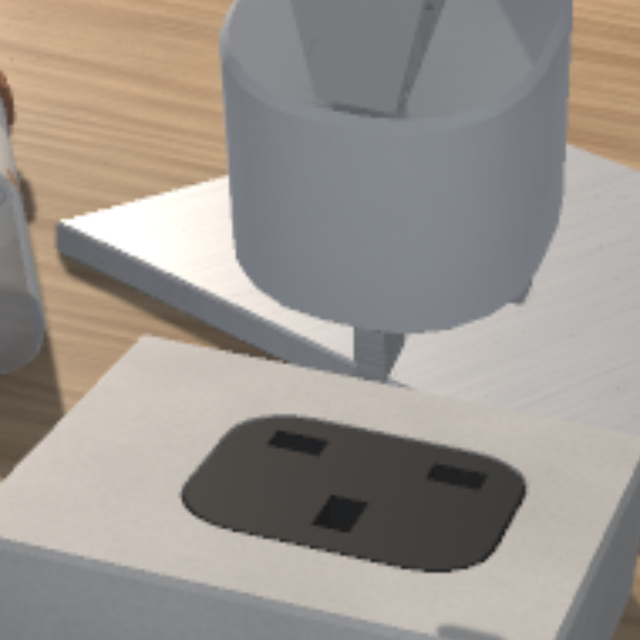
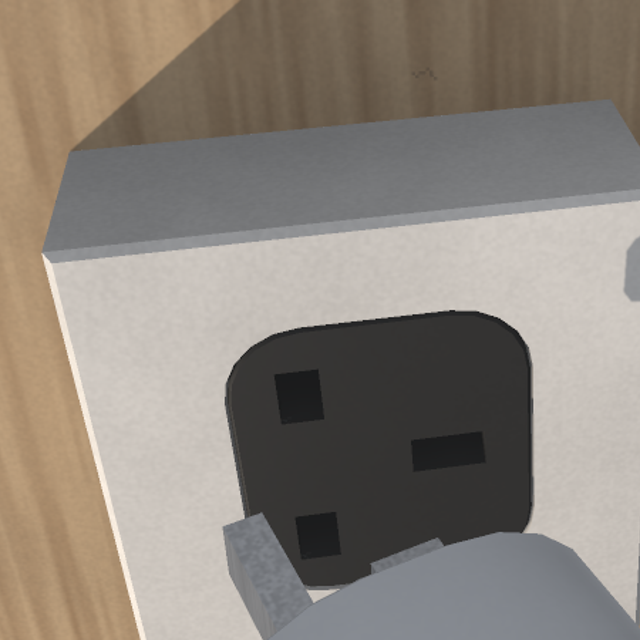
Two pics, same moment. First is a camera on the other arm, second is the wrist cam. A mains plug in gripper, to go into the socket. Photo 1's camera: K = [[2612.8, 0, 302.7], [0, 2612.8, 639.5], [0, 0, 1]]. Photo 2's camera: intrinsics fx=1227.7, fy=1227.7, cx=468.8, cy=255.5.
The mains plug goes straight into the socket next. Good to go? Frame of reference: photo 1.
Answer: Not yet. Swing the mains plug's rear end 5 deg to the right and 19 deg away from the viewer, pivoting on its tip. Shift the mains plug 3.2 mm to the left and 6.5 mm toward the viewer. Then push it straight in.
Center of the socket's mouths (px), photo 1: (356, 489)
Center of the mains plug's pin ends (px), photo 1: (399, 323)
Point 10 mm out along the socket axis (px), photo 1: (363, 419)
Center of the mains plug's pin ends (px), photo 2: (339, 585)
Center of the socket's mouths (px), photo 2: (387, 459)
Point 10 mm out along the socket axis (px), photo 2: (396, 516)
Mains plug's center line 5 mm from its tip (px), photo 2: (358, 617)
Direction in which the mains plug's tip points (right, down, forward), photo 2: [-0.48, -0.46, 0.75]
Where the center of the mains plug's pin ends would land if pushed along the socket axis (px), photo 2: (328, 456)
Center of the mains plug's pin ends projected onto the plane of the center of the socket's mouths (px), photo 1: (383, 469)
